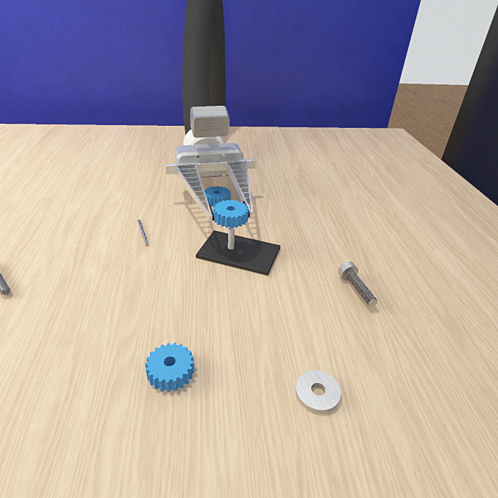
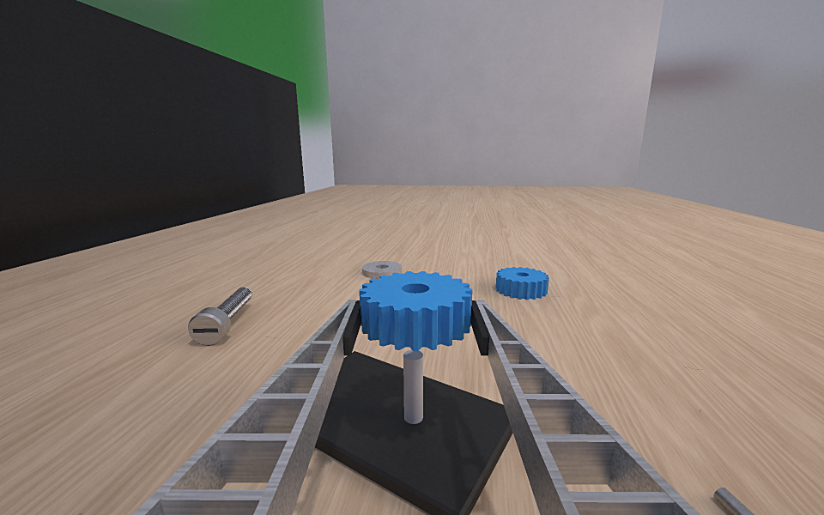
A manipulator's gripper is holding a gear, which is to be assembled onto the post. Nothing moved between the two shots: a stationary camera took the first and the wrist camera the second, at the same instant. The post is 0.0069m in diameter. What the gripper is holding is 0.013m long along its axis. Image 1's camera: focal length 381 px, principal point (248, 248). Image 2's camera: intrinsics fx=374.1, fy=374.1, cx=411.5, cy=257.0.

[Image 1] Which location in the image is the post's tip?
(231, 228)
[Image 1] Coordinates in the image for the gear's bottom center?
(230, 218)
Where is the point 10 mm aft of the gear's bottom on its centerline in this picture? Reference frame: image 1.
(230, 210)
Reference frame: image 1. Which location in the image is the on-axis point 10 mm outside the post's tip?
(231, 220)
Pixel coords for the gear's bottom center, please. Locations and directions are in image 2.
(415, 323)
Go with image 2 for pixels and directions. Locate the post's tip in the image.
(413, 354)
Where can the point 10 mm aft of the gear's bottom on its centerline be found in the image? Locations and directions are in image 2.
(415, 295)
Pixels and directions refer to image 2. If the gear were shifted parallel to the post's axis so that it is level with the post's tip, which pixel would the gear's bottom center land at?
(416, 355)
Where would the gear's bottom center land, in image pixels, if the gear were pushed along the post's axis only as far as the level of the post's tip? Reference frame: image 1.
(230, 228)
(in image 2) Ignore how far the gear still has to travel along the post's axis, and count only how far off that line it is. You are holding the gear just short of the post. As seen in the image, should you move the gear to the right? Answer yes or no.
No
